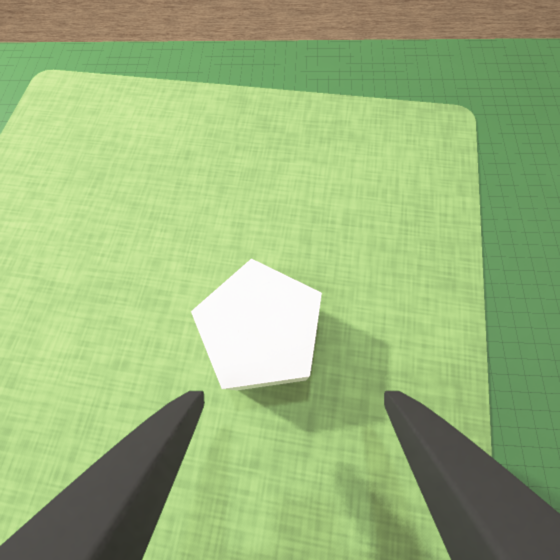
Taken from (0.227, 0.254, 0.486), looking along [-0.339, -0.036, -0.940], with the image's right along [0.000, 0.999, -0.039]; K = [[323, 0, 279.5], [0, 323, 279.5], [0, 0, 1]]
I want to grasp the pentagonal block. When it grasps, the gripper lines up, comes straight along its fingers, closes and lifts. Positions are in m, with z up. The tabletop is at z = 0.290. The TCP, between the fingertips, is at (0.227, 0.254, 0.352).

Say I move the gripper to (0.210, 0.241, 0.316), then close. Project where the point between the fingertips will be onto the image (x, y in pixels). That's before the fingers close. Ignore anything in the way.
(268, 361)

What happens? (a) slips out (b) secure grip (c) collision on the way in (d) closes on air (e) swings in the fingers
b
